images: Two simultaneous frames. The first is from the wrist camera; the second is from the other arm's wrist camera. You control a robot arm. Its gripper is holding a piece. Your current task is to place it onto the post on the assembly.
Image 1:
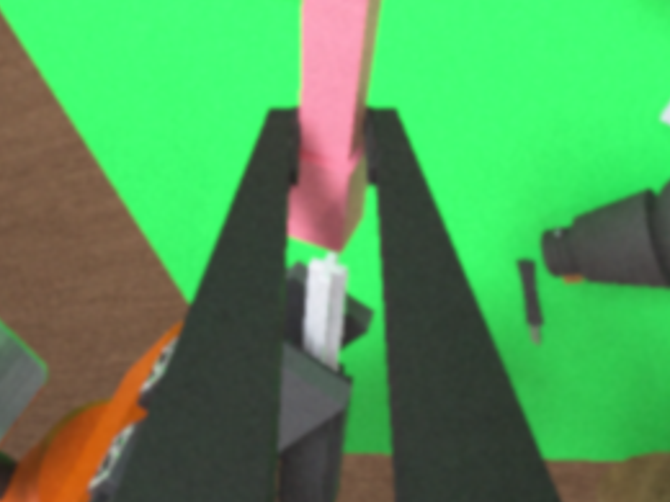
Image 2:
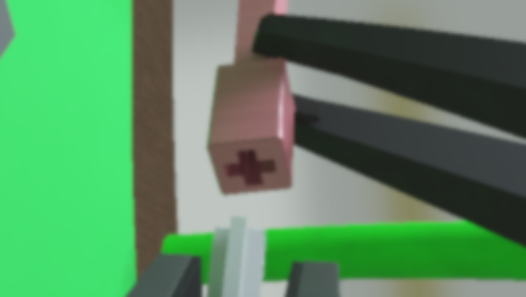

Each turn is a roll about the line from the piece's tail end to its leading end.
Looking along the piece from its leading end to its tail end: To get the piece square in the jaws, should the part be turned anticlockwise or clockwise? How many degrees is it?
24° clockwise

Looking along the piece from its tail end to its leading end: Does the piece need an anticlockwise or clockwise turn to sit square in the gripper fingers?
anticlockwise

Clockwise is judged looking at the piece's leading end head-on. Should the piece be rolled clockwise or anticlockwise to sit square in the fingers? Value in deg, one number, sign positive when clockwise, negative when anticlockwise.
24

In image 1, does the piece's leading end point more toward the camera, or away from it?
away
